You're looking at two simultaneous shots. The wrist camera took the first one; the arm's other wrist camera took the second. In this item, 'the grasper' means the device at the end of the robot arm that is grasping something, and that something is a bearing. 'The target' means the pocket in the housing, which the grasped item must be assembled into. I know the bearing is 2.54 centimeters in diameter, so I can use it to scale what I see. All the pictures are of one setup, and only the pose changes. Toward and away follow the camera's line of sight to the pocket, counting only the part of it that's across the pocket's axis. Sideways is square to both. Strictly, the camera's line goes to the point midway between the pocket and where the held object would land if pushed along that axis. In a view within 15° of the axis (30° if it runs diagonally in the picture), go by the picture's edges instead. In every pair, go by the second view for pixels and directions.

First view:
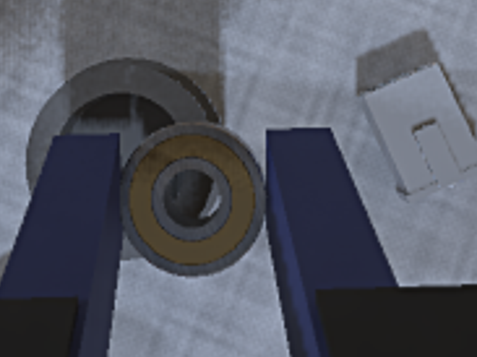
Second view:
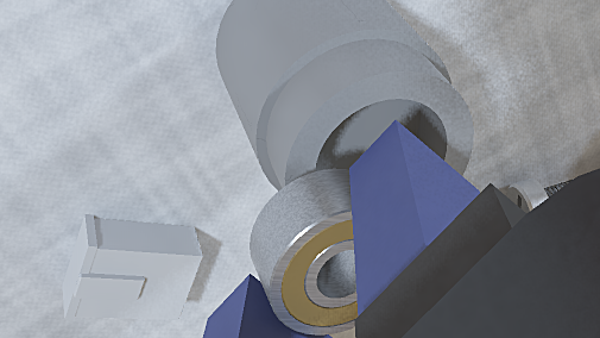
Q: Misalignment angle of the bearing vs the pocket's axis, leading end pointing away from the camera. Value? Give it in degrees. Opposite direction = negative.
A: +1

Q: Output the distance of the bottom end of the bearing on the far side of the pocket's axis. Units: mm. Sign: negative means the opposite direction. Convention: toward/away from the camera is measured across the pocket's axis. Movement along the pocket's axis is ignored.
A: +1
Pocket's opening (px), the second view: (382, 160)
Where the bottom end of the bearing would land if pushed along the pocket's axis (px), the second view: (308, 208)
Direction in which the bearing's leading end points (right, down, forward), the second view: [-0.37, -0.40, 0.84]
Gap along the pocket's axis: 6 mm

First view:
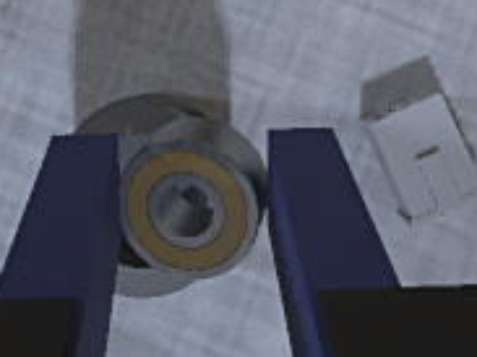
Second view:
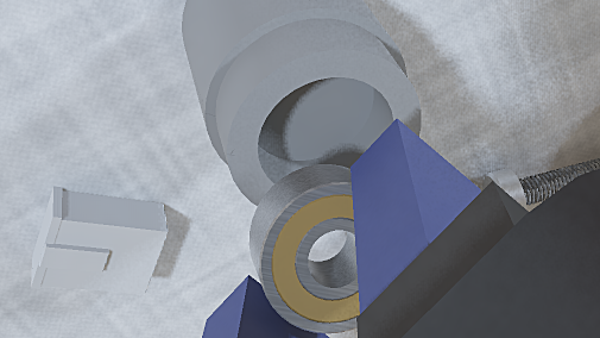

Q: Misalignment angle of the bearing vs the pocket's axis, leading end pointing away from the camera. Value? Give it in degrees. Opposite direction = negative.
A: +21

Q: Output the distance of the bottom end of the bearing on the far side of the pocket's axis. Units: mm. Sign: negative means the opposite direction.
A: +9
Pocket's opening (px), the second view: (327, 138)
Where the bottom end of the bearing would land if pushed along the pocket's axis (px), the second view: (303, 193)
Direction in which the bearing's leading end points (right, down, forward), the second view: [-0.25, -0.10, 0.96]
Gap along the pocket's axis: 12 mm

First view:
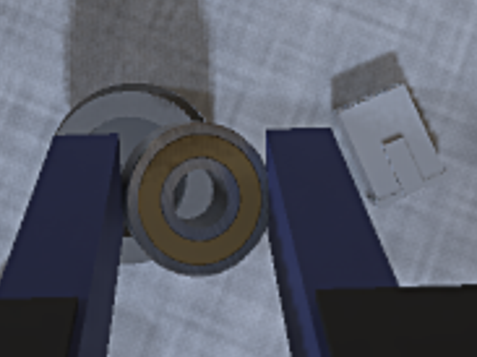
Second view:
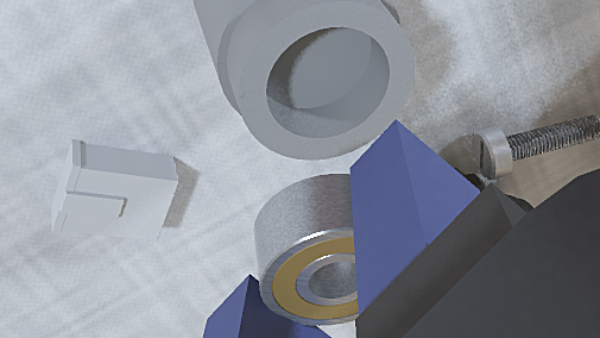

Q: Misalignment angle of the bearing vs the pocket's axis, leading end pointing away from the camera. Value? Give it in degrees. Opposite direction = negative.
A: -5

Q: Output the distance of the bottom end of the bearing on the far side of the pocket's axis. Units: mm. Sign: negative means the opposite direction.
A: +6
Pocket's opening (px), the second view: (329, 84)
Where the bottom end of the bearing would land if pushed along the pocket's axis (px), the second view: (286, 131)
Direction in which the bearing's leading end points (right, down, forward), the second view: [-0.17, -0.60, 0.79]
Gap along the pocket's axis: 29 mm
